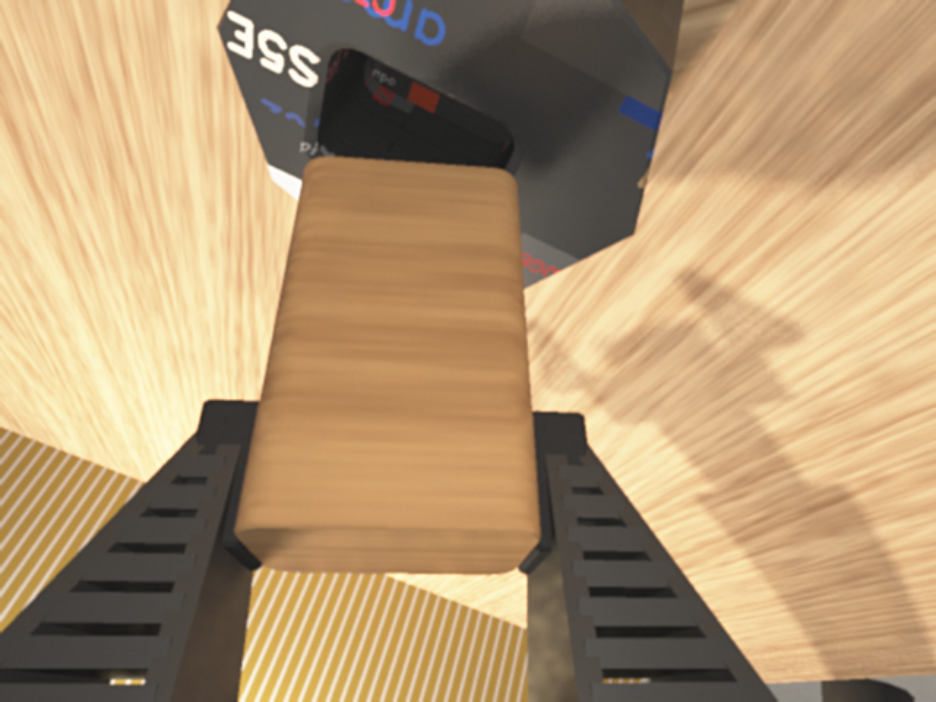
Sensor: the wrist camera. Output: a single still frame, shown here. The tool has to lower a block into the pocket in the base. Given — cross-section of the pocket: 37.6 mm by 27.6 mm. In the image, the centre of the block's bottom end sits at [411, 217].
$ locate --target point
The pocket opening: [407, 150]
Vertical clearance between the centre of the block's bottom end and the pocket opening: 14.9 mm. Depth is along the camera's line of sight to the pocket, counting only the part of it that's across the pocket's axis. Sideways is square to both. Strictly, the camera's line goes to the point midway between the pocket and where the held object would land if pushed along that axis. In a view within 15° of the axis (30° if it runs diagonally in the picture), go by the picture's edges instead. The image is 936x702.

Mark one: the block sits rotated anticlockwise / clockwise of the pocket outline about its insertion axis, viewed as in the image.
anticlockwise
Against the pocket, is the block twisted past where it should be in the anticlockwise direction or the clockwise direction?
anticlockwise
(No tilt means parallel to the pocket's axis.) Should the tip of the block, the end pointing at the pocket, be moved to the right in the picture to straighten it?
Yes
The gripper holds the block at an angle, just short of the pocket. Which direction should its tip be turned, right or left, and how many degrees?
Right, 17 degrees
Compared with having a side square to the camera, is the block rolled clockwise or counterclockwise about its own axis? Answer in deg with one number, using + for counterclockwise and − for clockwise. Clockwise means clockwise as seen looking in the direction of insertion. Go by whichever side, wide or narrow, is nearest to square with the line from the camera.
1
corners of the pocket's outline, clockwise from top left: [327, 42], [521, 140], [471, 236], [310, 160]
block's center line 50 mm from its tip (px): [396, 480]
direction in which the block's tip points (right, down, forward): [-0.01, -0.86, 0.51]
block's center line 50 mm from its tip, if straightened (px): [291, 455]
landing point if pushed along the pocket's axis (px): [436, 168]
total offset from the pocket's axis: 6.5 mm
